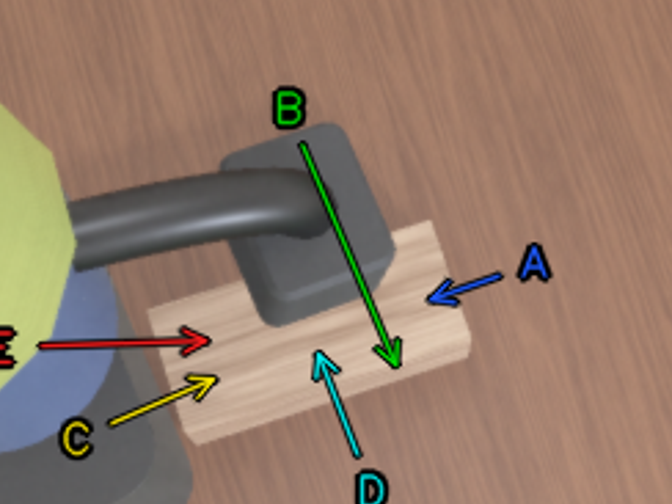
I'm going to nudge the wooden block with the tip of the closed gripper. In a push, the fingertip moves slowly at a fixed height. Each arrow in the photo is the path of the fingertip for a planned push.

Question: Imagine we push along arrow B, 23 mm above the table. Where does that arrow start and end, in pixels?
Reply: From (302, 144) to (395, 364)

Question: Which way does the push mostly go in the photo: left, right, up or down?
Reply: down

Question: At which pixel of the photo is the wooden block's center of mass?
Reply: (311, 334)

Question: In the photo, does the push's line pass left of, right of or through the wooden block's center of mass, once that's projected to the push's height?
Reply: Right of it

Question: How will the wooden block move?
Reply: It slides, and turns clockwise by about 45° (seen from above).
